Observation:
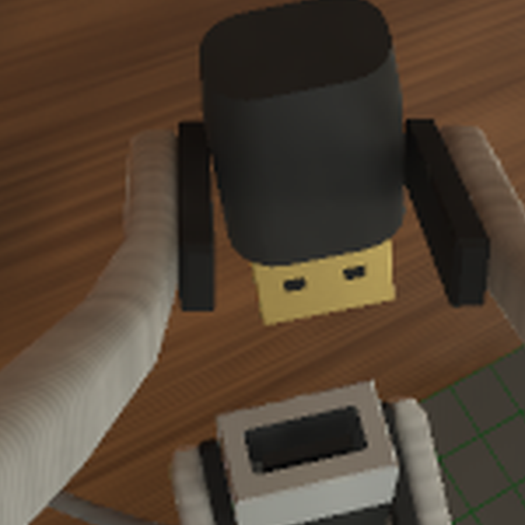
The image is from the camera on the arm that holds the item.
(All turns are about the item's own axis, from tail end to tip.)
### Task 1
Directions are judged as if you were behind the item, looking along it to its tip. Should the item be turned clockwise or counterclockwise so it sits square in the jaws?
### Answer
Clockwise
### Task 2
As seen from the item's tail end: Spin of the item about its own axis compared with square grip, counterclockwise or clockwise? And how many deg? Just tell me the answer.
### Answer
Counterclockwise, 7.0 deg
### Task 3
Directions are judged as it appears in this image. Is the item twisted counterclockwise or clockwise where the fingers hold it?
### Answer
Counterclockwise
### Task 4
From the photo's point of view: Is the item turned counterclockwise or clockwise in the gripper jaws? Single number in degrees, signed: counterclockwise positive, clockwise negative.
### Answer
+7.0
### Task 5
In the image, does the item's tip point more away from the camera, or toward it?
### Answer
Away
